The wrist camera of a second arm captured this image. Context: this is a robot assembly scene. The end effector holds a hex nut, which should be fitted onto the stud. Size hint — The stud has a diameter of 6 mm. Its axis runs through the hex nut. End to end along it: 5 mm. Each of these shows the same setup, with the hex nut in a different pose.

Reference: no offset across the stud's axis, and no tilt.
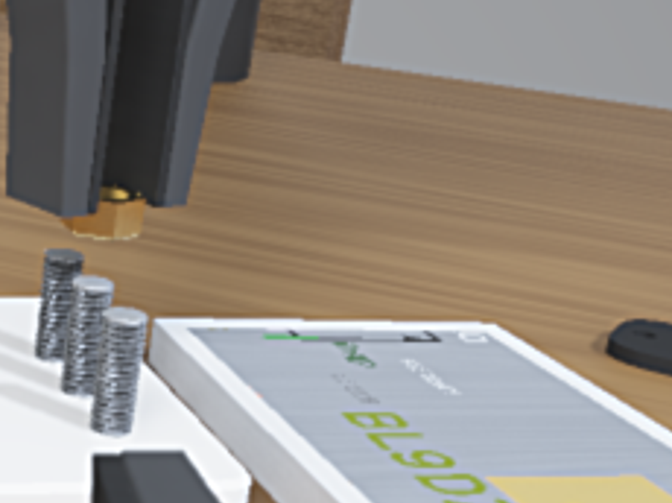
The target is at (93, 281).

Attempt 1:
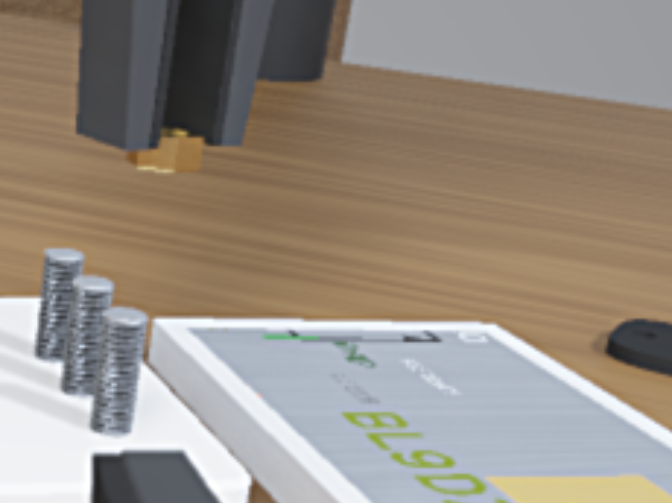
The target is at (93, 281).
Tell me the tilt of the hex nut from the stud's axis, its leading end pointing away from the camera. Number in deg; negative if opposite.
-3
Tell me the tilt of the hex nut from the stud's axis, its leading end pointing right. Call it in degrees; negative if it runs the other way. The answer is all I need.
0
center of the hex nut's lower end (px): (162, 166)

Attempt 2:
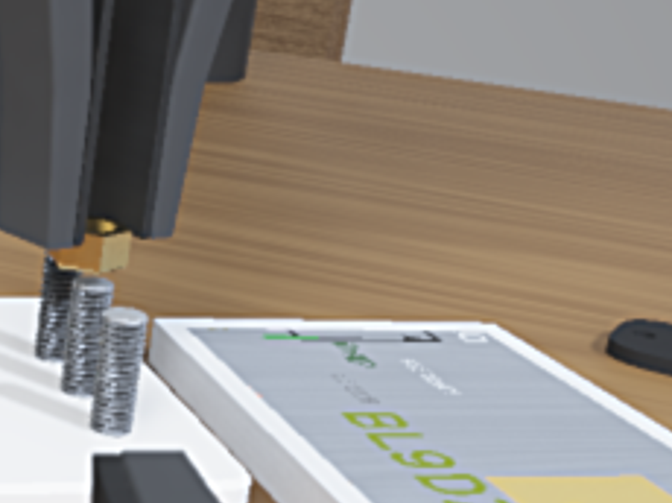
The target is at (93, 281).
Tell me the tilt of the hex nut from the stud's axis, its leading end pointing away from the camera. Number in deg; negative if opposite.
+1
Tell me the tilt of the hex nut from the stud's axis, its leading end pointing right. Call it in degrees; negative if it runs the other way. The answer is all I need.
0
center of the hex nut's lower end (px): (86, 261)

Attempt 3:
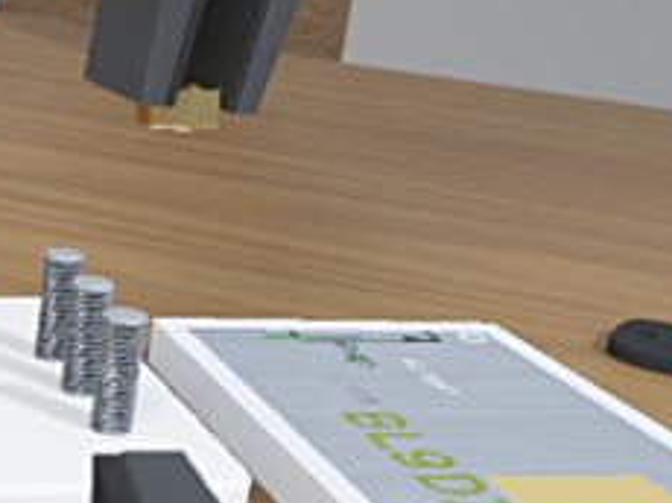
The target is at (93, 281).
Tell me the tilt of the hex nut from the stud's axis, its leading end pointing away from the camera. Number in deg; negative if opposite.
-4
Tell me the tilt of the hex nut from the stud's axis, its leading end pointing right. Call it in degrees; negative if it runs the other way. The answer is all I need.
+4
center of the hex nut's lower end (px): (175, 125)
